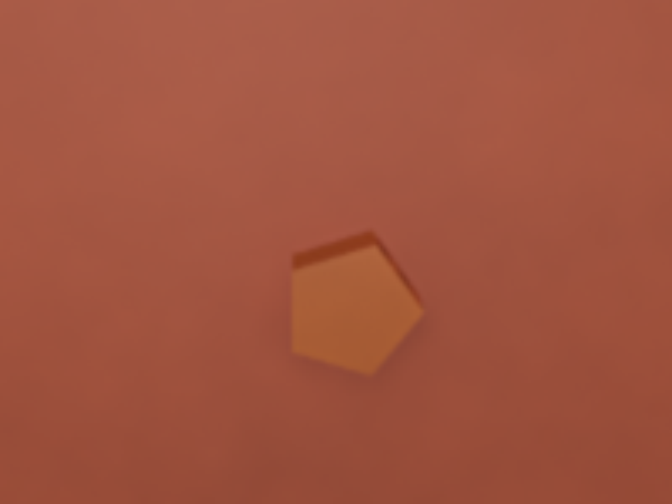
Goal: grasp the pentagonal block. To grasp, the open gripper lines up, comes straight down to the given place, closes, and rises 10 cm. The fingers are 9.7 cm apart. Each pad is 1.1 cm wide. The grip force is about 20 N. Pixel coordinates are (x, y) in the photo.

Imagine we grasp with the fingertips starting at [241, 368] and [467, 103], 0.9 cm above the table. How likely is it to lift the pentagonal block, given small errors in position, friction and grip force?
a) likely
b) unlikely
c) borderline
b
